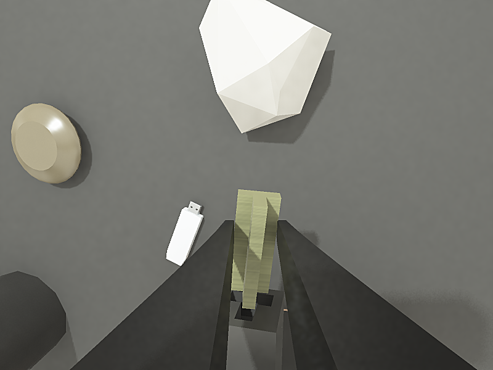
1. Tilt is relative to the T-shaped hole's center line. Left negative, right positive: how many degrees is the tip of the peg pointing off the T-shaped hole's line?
-6°

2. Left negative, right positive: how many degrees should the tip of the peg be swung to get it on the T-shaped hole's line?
6°

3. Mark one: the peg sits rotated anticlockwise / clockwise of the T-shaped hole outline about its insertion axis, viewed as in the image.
anticlockwise

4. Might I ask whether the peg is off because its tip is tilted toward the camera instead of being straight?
No
